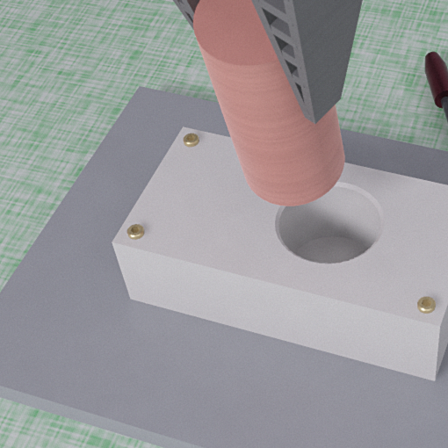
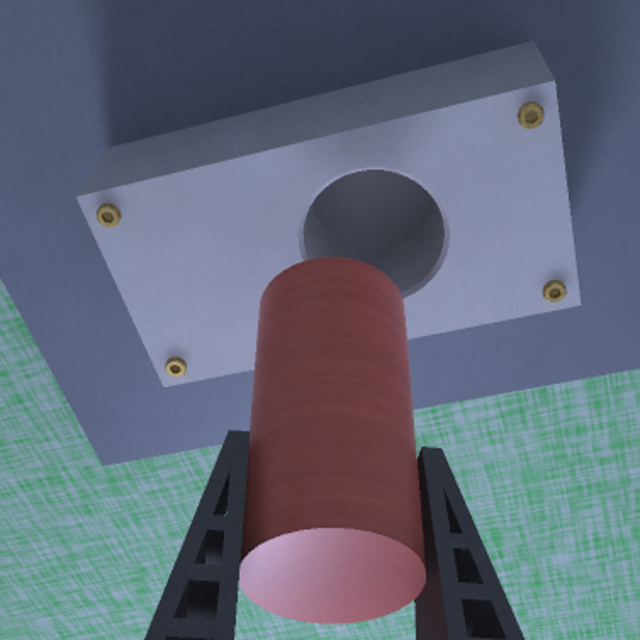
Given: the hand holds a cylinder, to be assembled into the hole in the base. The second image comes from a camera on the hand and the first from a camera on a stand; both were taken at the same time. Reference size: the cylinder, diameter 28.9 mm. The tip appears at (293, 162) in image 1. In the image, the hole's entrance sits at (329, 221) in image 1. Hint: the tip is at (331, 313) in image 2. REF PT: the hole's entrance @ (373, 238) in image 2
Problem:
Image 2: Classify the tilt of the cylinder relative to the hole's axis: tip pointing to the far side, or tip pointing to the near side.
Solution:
Near side
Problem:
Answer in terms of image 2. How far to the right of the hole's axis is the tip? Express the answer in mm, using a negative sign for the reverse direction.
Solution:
-8.1
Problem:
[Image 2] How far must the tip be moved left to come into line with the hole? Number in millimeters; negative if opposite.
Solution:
-8.1
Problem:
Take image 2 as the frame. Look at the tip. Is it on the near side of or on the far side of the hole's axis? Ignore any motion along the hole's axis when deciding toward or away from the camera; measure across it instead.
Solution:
Far side
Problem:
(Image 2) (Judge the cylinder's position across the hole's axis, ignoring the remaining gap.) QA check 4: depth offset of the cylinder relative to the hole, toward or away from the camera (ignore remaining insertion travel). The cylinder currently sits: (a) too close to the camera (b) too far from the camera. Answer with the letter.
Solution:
b
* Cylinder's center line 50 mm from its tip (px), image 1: (262, 42)
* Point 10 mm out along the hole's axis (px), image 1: (328, 198)
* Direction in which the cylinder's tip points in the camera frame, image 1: [0.13, 0.42, 0.90]
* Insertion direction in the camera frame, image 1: [0.05, 0.59, 0.81]
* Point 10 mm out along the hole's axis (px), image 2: (373, 260)
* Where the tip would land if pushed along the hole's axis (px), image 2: (336, 255)
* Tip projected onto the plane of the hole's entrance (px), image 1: (299, 219)
